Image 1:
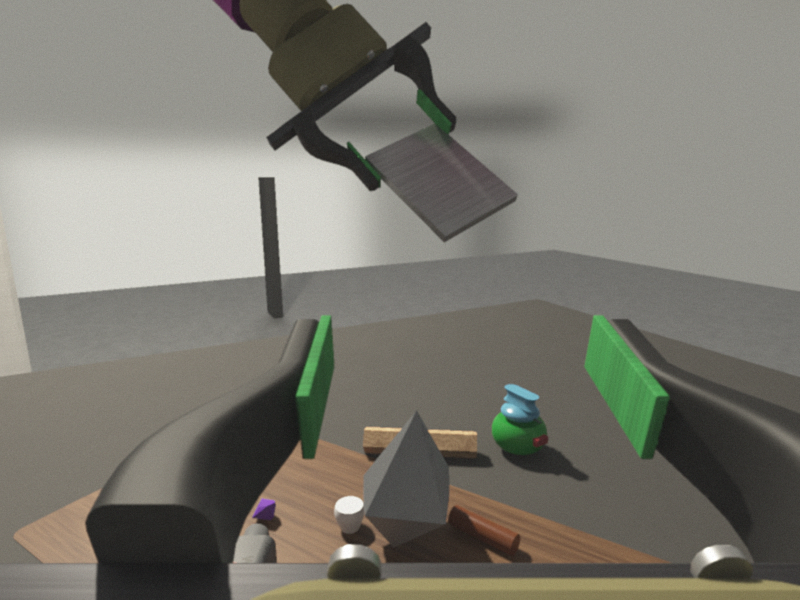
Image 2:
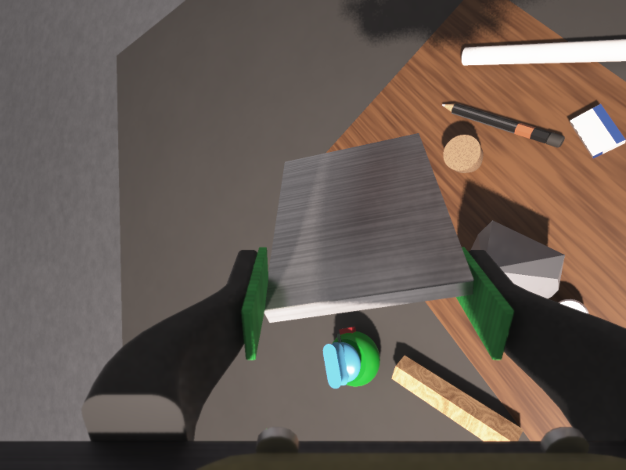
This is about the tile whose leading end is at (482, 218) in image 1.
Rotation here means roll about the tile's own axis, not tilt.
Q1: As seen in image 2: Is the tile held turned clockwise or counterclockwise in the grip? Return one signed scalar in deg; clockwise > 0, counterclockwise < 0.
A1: -15

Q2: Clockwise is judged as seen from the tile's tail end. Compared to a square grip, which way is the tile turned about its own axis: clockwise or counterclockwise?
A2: Counterclockwise
